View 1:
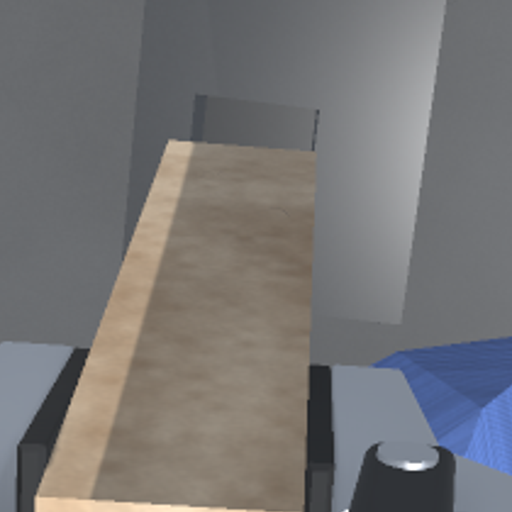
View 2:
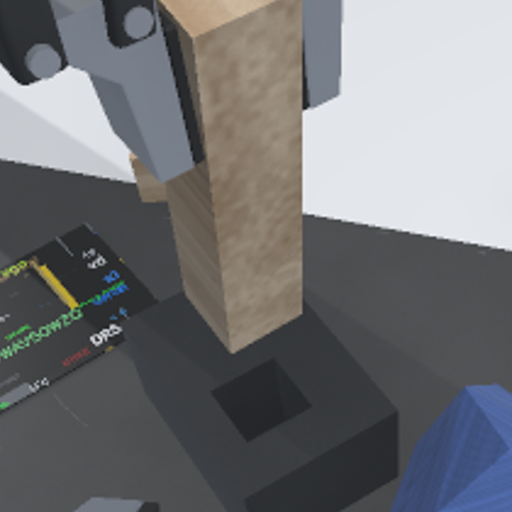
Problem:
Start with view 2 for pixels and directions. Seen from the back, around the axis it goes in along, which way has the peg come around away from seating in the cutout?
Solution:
Counterclockwise
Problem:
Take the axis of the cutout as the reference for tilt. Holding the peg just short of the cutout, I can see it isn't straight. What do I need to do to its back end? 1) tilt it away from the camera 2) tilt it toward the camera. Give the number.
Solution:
1
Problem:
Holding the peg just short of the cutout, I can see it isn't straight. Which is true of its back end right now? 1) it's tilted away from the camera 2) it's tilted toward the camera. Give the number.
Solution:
2
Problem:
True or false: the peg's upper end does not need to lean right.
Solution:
true
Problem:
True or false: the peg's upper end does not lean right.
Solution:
false
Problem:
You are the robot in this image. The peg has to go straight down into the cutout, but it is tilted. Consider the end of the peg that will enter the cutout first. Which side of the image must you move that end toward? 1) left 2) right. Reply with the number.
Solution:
2
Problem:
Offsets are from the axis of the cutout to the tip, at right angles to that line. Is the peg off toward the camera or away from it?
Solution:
toward
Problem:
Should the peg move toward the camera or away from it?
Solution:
away
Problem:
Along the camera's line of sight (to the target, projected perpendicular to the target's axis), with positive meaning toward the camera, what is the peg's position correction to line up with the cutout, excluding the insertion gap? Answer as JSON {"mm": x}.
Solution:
{"mm": -1}
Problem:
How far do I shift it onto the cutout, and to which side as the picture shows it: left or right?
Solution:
1 mm to the left
